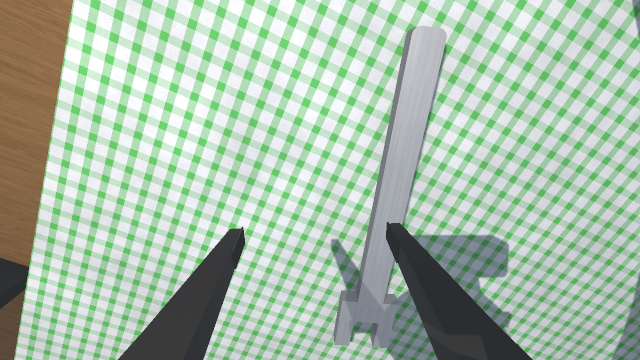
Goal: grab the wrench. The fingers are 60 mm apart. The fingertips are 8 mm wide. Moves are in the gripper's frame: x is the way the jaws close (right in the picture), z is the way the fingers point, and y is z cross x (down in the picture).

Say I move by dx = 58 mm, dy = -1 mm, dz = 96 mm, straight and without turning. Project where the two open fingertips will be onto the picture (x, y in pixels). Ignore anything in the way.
(352, 160) and (435, 157)

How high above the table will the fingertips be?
25 mm

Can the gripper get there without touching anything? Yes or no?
Yes

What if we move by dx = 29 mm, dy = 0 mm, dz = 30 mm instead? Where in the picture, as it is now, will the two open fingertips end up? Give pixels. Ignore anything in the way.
(312, 201) and (427, 198)

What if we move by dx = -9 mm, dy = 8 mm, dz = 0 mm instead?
(226, 251) and (365, 246)
